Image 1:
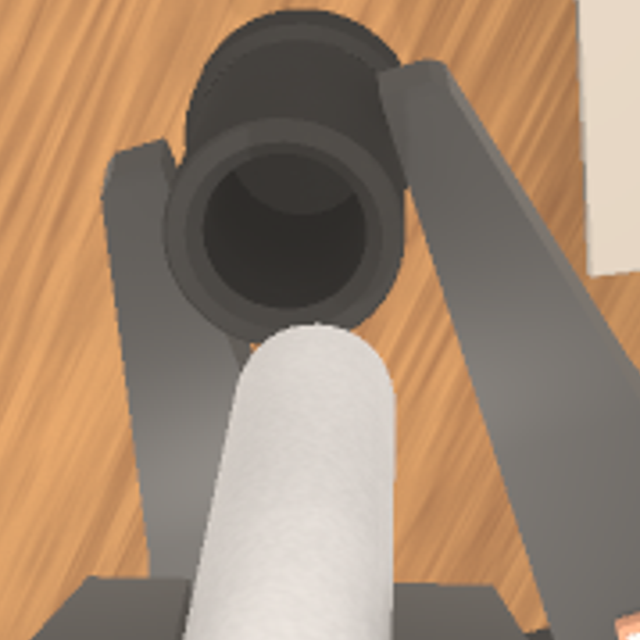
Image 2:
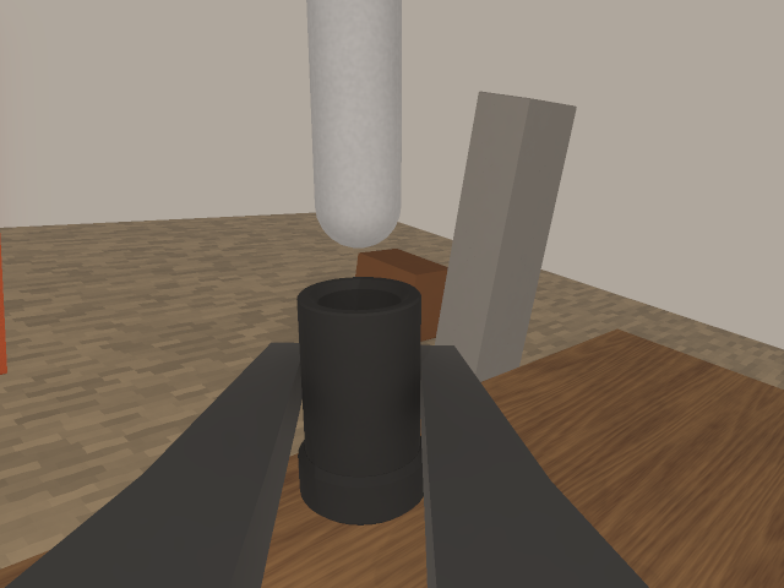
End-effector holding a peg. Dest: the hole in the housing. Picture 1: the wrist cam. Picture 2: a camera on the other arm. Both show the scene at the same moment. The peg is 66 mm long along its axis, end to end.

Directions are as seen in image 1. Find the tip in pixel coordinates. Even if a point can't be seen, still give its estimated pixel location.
(318, 373)
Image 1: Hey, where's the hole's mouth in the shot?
(283, 237)
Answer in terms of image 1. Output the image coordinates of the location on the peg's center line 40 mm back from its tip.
(295, 587)
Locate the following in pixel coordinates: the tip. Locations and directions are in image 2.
(359, 246)
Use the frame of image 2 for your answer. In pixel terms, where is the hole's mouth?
(359, 293)
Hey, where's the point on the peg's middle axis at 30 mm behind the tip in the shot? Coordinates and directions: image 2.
(355, 54)
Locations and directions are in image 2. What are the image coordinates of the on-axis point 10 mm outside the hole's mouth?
(358, 241)
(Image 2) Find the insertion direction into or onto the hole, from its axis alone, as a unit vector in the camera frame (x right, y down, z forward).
[0.00, 0.95, 0.31]
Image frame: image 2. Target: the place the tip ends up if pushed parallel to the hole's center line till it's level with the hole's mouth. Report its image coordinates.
(360, 311)
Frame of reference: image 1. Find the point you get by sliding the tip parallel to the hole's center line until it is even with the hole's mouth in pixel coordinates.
(323, 327)
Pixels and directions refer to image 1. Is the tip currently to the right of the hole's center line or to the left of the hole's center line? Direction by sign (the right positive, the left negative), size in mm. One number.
5.0
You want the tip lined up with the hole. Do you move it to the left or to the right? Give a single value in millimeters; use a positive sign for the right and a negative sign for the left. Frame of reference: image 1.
-5.0
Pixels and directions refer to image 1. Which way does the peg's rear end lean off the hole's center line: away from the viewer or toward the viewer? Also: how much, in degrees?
toward, 0.4°
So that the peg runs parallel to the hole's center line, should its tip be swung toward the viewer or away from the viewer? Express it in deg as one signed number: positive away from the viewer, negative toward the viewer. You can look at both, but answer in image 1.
-0.4
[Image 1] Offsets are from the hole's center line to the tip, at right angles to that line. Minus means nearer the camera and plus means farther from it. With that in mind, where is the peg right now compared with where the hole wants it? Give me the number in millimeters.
+8.5 mm
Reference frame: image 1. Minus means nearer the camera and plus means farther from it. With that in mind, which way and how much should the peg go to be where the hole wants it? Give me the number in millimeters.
-8.5 mm
